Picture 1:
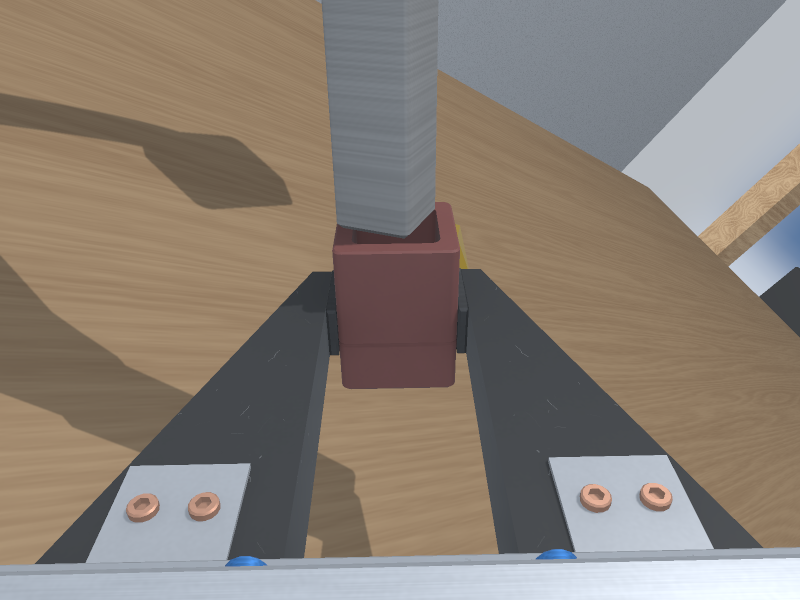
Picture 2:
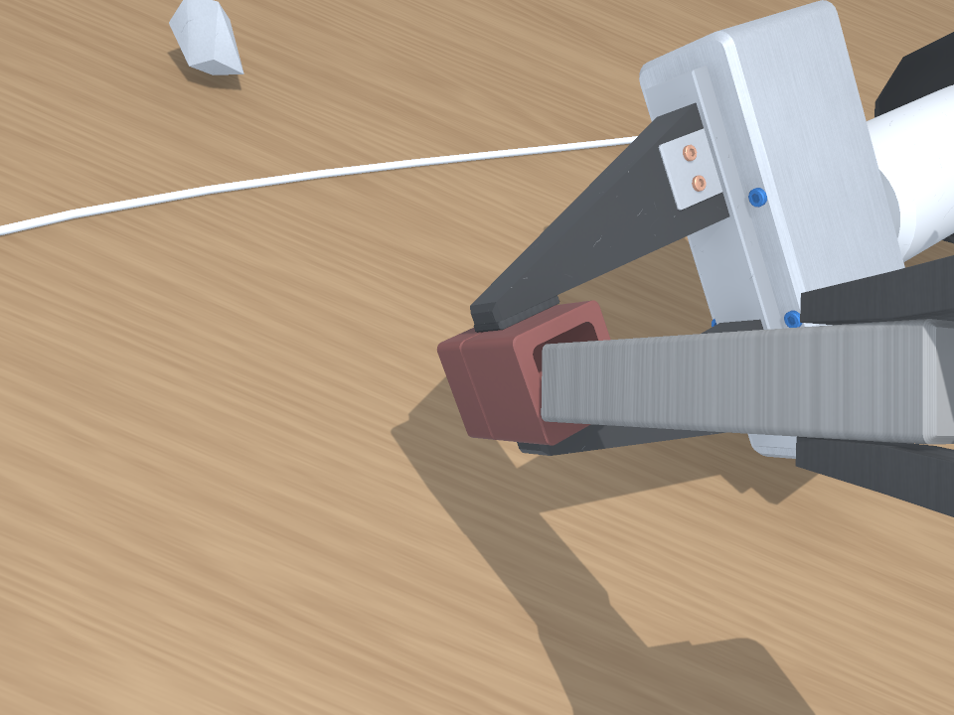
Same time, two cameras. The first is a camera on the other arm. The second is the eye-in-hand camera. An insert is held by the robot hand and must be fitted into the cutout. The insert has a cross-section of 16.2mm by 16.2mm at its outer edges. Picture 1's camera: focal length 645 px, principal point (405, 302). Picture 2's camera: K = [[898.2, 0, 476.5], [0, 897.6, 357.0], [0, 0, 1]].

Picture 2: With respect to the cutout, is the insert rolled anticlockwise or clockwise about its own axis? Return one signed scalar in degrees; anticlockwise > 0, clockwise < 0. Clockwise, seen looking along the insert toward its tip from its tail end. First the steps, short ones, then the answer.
Across its tip, its midline runs from (569, 416) to (570, 350)
Matched to the cutout, that would run from (579, 413) to (559, 353)
So it's rolled about 24° clockwise
Answer: -24
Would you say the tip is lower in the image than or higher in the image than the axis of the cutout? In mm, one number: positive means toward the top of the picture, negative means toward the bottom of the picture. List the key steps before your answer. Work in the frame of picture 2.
Tip at (569, 383), cutout at (574, 371)
Gap along the axis ≈ 0.1 mm
Pushed straight in, it lands at (569, 383)
Its miss has a component of 11.8 px toward the bottom of the picture
Scale that way ≈ 4.67 px/mm
Offset = 11.8 / 4.67 = 2.5 mm
Answer: -2.5
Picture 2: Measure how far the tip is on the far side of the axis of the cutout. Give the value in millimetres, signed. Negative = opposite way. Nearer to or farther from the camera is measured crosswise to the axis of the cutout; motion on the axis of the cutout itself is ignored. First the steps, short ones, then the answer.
Picture 2: tip at (569, 383), cutout at (574, 371)
Picture 1: tip at (387, 219), cutout at (395, 225)
Let g be the gap along the axis, d the offset away from picture 2's camera, and s the offset downward in picture 2
s ≈ 2.5 mm
In picture 2 it looks -1.1 mm out along the axis: 0.61 g + 0.79 d - 0.01 s = -1.1
In picture 1 it looks 1.1 mm out along the axis: 0.91 g - 0.38 d + 0.16 s = 1.1
Solving: g = 0.2 mm, d = -1.5 mm
Answer: -1.5
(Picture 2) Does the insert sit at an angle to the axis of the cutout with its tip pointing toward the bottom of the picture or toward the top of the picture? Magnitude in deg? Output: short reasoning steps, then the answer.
Tip at (569, 383)
50 mm back along its center line: (752, 383)
If it were straight, that would be at (752, 383)
The difference has a component of 0.0 px toward the bottom of the picture
At about 6.03 px/mm, that's 0.0 / 6.03 = 0.0 mm
Its tail end leans asin(0.0 / 50) = 0° that way
Answer: 0 degrees
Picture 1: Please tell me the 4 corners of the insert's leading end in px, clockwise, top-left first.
(342, 227), (371, 203), (430, 212), (404, 238)
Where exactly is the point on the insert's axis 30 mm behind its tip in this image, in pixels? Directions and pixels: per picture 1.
(383, 71)
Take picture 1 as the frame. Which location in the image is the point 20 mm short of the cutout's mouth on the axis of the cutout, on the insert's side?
(394, 128)
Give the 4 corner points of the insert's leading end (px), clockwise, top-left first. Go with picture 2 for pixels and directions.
(543, 349), (595, 352), (594, 416), (542, 416)
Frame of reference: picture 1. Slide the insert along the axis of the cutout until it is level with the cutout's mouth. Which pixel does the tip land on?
(387, 220)
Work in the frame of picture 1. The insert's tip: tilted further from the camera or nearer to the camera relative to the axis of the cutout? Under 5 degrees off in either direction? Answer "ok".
ok
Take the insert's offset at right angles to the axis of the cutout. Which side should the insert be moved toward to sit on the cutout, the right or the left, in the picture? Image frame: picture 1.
right
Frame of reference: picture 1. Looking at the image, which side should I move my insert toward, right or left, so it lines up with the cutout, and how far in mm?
Right, 1.8 mm
